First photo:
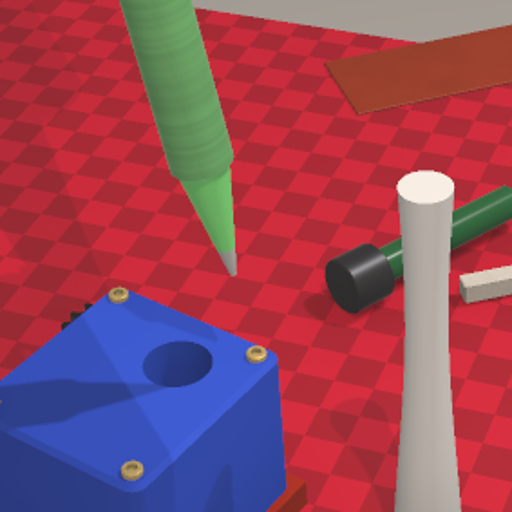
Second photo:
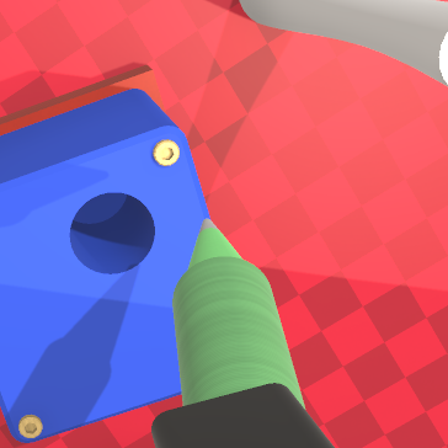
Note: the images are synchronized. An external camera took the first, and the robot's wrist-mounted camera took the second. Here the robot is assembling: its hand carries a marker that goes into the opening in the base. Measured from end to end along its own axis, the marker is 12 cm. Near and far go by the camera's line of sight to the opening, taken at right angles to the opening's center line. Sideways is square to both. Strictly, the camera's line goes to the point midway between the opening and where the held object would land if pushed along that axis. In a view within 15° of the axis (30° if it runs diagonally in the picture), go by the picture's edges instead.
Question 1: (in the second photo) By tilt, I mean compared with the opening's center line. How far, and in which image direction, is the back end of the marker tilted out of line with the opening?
9° to the left
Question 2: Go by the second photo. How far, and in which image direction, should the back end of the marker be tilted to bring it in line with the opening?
9° to the right
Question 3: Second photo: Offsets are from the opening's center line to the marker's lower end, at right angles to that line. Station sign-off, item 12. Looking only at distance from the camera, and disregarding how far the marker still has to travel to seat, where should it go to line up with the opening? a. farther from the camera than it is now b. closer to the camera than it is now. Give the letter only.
a
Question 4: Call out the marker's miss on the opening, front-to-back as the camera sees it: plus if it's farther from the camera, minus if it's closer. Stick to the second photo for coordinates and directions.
-3 mm
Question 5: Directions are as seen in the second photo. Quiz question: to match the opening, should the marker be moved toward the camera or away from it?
Away from it
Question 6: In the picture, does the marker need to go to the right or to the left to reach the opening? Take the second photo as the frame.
It needs to go to the left.
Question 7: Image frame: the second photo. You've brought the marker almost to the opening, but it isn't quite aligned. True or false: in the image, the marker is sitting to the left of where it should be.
False
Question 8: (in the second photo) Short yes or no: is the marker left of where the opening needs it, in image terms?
No
